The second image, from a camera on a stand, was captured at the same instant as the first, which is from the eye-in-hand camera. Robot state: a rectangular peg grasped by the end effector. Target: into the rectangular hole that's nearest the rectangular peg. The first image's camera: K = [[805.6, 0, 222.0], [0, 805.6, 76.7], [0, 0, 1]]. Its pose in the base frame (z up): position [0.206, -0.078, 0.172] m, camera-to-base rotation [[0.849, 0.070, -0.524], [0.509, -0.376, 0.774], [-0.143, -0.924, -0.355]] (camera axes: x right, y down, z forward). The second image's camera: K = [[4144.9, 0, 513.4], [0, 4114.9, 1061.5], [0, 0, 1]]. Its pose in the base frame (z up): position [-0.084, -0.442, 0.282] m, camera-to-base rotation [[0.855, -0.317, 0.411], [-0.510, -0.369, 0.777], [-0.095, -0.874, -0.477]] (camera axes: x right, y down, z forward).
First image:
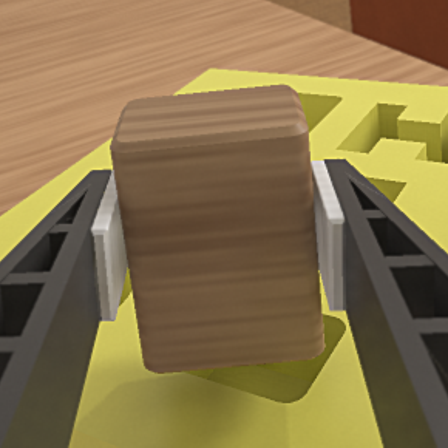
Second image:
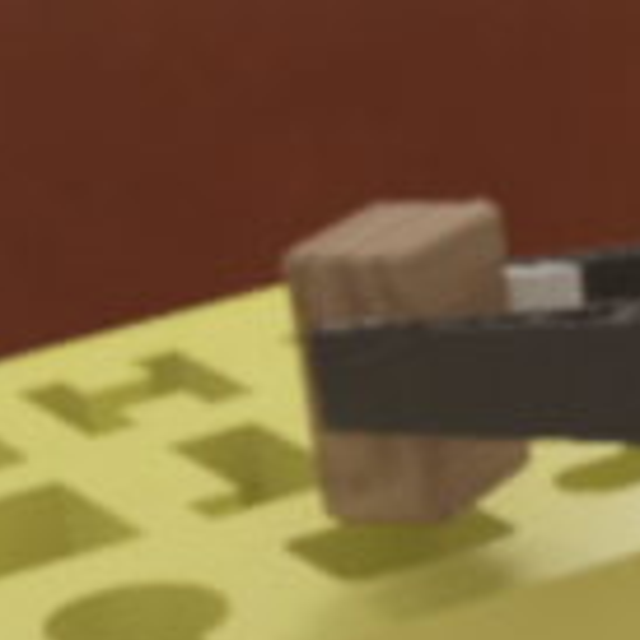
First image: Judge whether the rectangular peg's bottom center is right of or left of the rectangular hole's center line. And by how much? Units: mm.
2.2 mm left
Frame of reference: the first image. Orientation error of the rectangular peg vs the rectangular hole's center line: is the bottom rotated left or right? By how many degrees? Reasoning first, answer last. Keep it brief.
Bottom at (233, 330)
30 mm back along its center line: (212, 143)
If it were straight, that would be at (202, 150)
The difference has a component of 10.0 px right
At about 7.33 px/mm, that's 10.0 / 7.33 = 1.4 mm
Its top leans asin(1.4 / 30) = 3° that way, so its bottom points left
=> 3° left
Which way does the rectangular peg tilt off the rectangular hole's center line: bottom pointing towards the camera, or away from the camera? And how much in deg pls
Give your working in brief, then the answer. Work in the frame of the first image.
If it were straight, the rectangular peg would be seen about 52° from end-on
It's seen about 55° from end-on
Its top leans 55 - 52 = 3° away from the camera, so its bottom points towards the camera
=> 3° towards
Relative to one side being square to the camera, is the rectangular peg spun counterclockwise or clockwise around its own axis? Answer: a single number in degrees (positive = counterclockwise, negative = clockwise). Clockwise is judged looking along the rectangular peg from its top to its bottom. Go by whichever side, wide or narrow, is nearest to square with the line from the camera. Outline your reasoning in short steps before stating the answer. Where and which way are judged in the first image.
Across its bottom, its midline runs from (154, 337) to (312, 322)
Square to the camera, that would run from (154, 339) to (311, 320)
So it's rolled about 3° clockwise
=> -3
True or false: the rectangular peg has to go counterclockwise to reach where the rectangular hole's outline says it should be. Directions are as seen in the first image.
False.
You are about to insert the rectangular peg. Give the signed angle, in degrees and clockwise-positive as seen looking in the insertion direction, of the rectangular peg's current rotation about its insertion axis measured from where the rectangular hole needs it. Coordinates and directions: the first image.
-32°
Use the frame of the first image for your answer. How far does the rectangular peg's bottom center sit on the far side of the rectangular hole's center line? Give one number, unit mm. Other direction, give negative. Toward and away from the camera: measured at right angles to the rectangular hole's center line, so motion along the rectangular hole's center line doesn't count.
-6.1
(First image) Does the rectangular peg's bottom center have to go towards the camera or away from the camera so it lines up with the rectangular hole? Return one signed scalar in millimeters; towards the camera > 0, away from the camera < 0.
-6.1
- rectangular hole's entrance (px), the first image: (249, 340)
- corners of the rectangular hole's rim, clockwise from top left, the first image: (212, 286), (352, 320), (297, 408), (146, 360)
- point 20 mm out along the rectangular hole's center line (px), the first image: (232, 232)
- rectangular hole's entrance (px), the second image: (399, 537)
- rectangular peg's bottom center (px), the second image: (429, 494)
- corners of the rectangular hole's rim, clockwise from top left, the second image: (273, 543), (449, 491), (527, 531), (347, 586)
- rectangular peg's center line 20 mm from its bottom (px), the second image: (407, 343)
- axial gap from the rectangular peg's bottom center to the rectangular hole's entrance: 7.3 mm
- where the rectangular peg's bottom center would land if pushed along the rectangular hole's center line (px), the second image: (435, 547)
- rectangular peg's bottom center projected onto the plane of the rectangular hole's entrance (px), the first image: (240, 369)
